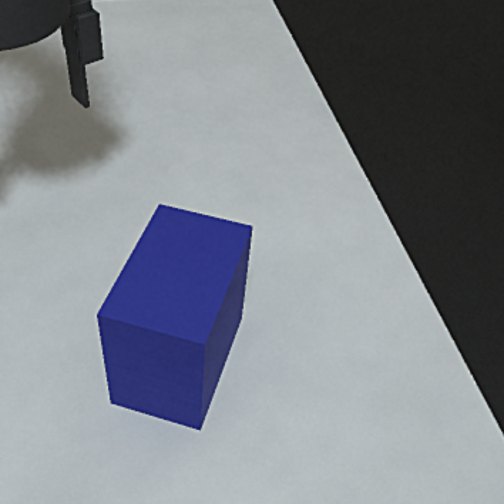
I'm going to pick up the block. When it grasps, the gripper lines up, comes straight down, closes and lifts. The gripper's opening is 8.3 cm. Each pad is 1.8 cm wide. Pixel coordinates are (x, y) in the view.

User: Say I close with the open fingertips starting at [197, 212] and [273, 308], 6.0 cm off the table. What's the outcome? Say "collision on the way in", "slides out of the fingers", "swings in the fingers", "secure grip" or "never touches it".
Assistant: slides out of the fingers
